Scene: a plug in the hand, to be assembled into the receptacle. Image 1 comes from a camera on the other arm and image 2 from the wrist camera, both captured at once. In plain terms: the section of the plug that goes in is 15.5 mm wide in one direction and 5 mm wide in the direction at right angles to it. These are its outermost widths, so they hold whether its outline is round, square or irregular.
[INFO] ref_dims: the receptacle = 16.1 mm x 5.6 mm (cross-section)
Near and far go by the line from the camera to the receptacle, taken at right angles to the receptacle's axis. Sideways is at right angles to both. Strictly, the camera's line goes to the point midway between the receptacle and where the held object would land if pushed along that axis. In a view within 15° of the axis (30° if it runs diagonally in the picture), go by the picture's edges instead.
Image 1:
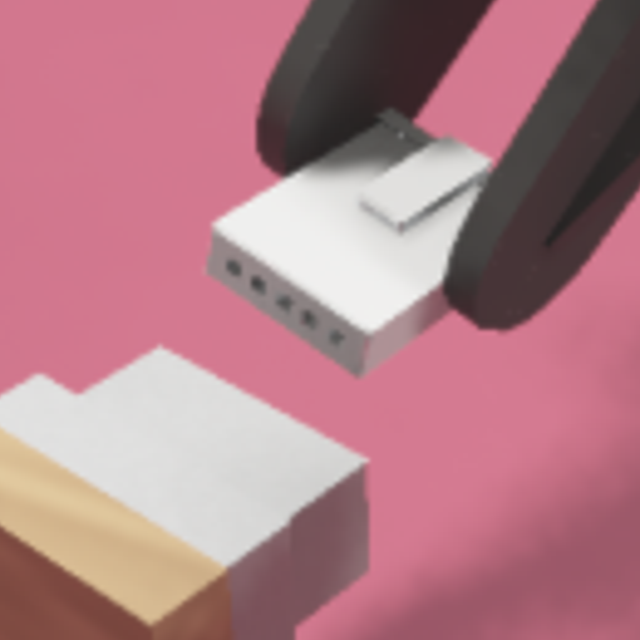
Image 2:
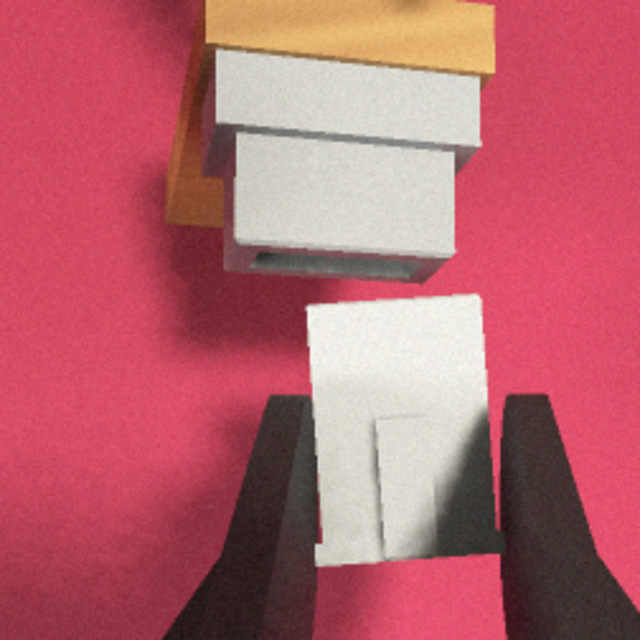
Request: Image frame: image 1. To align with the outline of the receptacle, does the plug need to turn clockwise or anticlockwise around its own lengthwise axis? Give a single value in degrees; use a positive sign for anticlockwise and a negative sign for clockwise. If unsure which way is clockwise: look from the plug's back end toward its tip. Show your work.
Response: Across its tip, its midline runs from [206, 249] to [364, 357]
Matched to the receptacle, that would run from [205, 268] to [366, 338]
So it's rolled about 13° anticlockwise
Final answer: -13
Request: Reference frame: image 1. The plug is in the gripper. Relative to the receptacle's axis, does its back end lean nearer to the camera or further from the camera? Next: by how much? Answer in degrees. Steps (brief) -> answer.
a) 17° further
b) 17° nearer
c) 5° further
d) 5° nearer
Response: Tip at [284, 302]
20 mm back along its center line: [438, 199]
If it were straight, that would be at [453, 198]
The difference has a component of 12.9 px further from the camera
At about 8.21 px/mm, that's 12.9 / 8.21 = 1.6 mm
Its back end leans asin(1.6 / 20) = 5° that way, so its tip points nearer to the camera
Final answer: c
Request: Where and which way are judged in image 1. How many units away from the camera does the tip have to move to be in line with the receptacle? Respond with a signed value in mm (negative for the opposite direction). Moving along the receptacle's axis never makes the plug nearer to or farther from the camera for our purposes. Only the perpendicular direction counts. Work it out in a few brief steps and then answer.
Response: Image 1: tip at [284, 302], receptacle at [266, 454]
Image 2: tip at [393, 304], receptacle at [336, 265]
Let g be the gap along the axis, d the offset away from image 1's camera, and s the offset downward in image 1
s ≈ -8.8 mm
In image 1 it looks 7.5 mm out along the axis: 0.84 g - 0.55 d - 0.02 s = 7.5
In image 2 it looks 3.4 mm out along the axis: 0.96 g + 0.23 d + 0.15 s = 3.4
Solving: g = 5.9 mm, d = -4.3 mm
Final answer: 4.3
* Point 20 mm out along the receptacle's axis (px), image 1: [437, 338]
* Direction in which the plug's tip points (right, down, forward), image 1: [-0.59, 0.44, -0.68]
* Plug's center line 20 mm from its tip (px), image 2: [408, 522]
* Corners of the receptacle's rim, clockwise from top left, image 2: [258, 251], [424, 262], [409, 277], [250, 267]
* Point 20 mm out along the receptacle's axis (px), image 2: [337, 468]
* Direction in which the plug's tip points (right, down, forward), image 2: [-0.07, -1.00, 0.01]
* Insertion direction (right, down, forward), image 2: [0.00, -1.00, 0.07]
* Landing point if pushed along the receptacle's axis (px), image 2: [392, 240]
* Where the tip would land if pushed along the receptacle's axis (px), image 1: [228, 336]
